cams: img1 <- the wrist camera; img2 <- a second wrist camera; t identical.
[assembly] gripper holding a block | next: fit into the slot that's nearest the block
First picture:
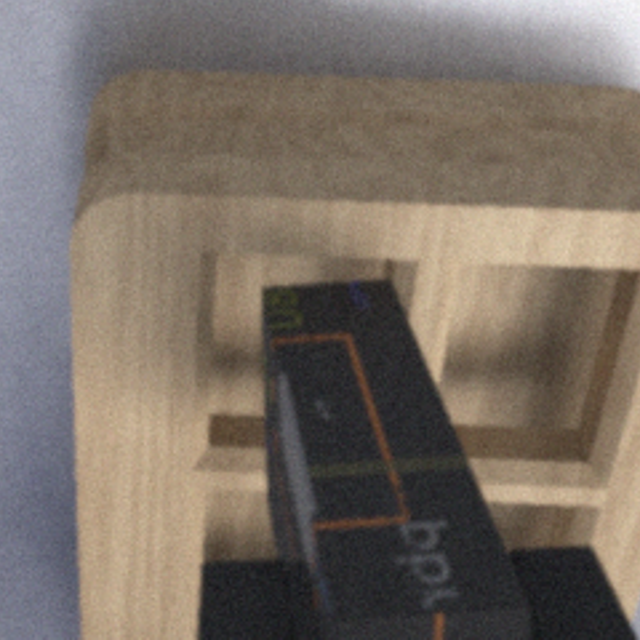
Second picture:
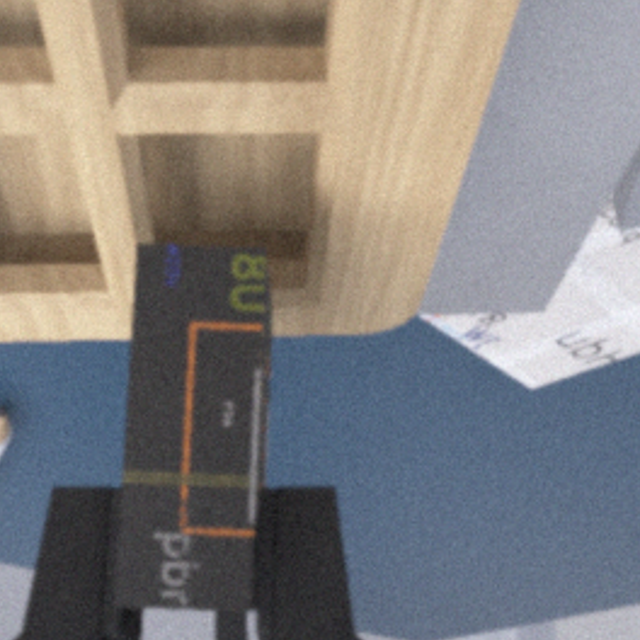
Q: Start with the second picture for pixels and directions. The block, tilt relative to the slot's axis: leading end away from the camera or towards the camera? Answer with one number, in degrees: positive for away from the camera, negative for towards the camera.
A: -14
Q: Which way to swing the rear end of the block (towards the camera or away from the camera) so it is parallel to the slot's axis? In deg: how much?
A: Towards, 14°
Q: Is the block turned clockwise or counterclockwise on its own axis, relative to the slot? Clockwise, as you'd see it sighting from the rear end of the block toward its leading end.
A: Counterclockwise
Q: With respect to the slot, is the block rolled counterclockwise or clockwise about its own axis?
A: Counterclockwise
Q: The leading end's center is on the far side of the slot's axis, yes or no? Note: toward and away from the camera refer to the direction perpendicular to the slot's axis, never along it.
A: Yes
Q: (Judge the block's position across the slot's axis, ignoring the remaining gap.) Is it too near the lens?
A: No
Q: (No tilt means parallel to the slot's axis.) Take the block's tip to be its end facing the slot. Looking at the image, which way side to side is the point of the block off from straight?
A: Right
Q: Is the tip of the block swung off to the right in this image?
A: Yes.
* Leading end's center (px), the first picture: (327, 390)
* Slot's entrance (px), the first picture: (297, 372)
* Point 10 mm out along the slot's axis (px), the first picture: (304, 449)
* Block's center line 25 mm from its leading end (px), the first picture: (380, 581)
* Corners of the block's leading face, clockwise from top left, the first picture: (260, 286), (391, 278), (391, 490), (266, 499)
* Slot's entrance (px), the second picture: (232, 234)
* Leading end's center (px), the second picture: (212, 283)
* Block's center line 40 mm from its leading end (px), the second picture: (196, 598)
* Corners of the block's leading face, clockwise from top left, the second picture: (136, 242), (265, 247), (273, 316), (169, 312)
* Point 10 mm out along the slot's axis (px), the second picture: (234, 303)
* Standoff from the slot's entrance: 5.1 mm
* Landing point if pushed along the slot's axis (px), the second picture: (211, 249)
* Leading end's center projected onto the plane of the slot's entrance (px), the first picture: (323, 353)
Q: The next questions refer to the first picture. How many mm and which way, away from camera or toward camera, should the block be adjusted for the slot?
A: 3.0 mm away from the camera.
